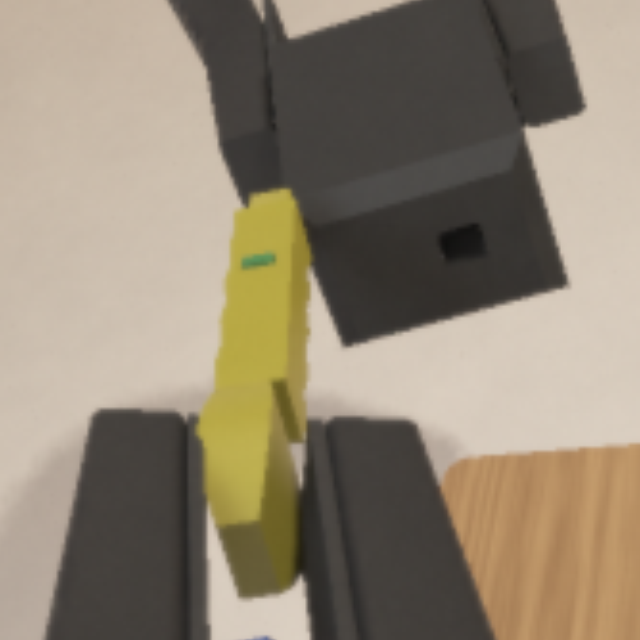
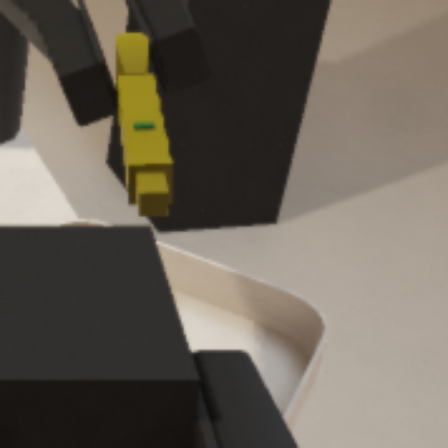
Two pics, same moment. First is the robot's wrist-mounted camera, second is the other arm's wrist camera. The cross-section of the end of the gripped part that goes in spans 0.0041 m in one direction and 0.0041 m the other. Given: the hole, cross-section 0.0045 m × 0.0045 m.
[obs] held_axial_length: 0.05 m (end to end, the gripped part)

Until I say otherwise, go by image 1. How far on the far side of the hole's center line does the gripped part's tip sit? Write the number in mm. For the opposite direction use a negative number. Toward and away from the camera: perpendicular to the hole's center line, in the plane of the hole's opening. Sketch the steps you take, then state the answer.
Image 1: tip at [274, 208], hole at [462, 245]
Image 2: tip at [153, 204], hole at [30, 279]
Let g be the gap along the axis, d the offset away from image 1's camera, and s the offset to the right in image 1
s ≈ -18.0 mm
In image 1 it looks -8.0 mm out along the axis: 0.61 g + 0.79 d + 0.08 s = -8.0
In image 2 it looks 9.0 mm out along the axis: 0.52 g - 0.85 d - 0.06 s = 9.0
Solving: g = 0.7 mm, d = -8.9 mm
Answer: -8.9
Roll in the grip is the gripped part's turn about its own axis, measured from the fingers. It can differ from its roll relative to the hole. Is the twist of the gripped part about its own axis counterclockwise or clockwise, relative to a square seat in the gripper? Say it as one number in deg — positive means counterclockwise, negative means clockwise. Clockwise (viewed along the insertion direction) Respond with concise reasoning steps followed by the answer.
Across its tip, its midline runs from [254, 212] to [294, 204]
Square in the fingers, that would run from [254, 206] to [294, 210]
So it's rolled about 18° counterclockwise
Answer: 18
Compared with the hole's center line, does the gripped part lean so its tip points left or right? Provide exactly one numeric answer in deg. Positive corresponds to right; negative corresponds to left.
4
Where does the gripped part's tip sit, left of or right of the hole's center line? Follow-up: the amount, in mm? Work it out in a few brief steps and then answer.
Tip at [274, 208], hole at [462, 245]
Gap along the axis ≈ 0.7 mm
Pushed straight in, it lands at [274, 204]
Its miss has a component of 177.8 px left
Scale that way ≈ 9.89 px/mm
Offset = 177.8 / 9.89 = 18.0 mm
Answer: 18.0 mm left
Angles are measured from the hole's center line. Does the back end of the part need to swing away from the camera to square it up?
Yes
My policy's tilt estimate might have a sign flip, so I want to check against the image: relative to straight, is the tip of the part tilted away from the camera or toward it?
The tip is tilted away from the camera.
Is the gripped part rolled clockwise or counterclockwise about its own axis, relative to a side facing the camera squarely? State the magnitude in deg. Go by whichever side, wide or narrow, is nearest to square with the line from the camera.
Can't tell exactly from this view: probably between 9° counterclockwise and 37° counterclockwise. A closer look or another angle would help.
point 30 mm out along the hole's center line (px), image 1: [521, 458]
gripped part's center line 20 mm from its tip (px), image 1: [266, 320]
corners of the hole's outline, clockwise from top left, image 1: [435, 234], [478, 221], [489, 255], [447, 267]
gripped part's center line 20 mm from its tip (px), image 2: [141, 132]
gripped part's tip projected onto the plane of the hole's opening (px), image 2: [154, 206]
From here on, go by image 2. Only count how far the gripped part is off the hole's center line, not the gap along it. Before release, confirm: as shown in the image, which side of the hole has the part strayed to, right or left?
Right
